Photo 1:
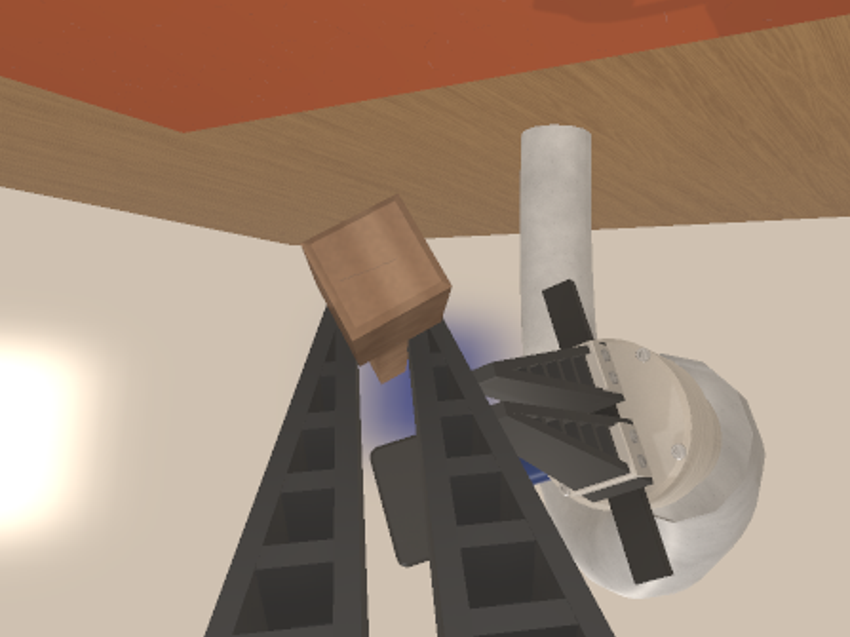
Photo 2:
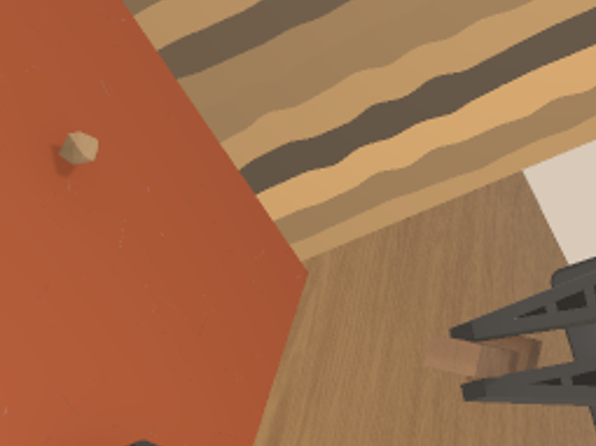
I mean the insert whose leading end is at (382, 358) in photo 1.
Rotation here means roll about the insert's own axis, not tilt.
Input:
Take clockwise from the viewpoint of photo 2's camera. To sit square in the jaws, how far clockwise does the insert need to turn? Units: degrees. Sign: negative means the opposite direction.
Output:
-24.3

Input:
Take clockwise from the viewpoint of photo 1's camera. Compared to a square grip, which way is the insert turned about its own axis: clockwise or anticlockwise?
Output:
anticlockwise

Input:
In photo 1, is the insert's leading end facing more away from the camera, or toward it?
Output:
away

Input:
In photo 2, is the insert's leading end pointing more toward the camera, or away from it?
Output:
toward
